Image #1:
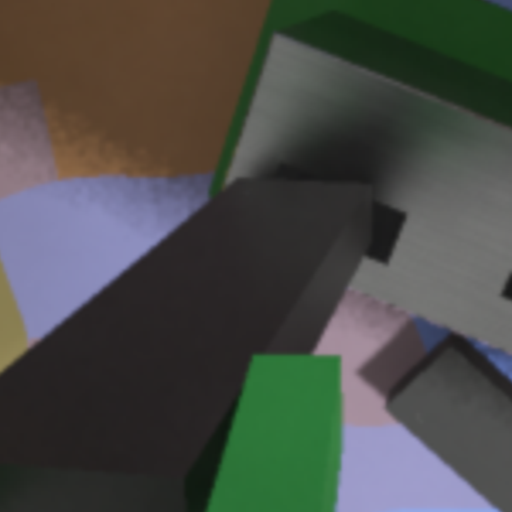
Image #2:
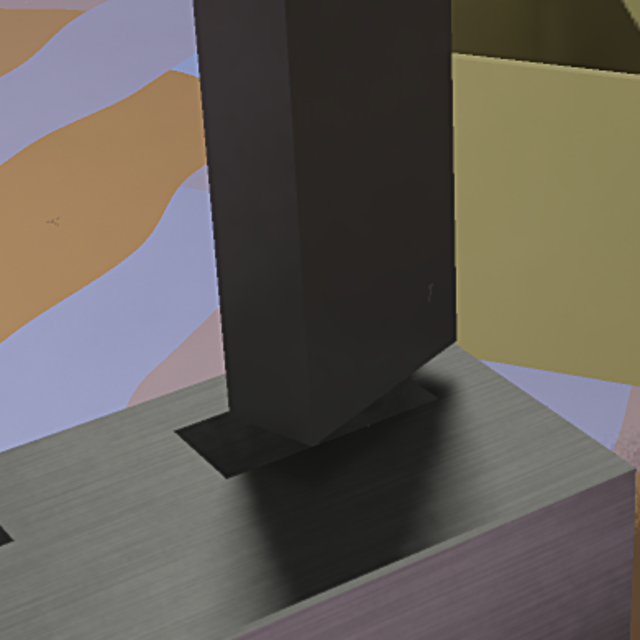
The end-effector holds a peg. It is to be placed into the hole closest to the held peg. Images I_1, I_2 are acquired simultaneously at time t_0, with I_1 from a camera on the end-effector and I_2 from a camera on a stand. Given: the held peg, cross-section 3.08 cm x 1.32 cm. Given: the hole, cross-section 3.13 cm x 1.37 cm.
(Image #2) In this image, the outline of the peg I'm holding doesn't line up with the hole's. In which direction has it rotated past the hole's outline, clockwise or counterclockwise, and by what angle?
Counterclockwise, 20°.
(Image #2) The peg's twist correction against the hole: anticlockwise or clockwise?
The twist correction is clockwise.
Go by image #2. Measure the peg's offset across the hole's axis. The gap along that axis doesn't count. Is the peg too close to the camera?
No.
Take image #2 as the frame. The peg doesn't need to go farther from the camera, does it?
No, it doesn't.
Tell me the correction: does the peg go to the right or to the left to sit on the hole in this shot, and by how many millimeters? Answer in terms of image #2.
To the left, 5.3 millimeters
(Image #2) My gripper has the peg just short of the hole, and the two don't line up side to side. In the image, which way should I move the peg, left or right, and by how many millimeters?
Left, 5.3 mm
